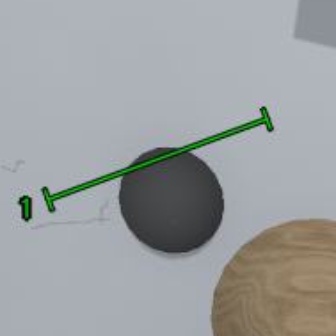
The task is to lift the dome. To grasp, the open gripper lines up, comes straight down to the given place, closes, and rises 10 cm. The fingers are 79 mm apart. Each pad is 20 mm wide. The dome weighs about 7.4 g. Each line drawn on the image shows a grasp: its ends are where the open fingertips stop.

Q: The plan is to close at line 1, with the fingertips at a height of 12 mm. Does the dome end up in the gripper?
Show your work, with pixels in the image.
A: Open fingertips: [48, 199] and [266, 119]
Way in: clear.
The fingers overlap it by 5 mm from their tips.
They meet a corner or a slope.
That's too steep for friction to hold.
Answer: No.
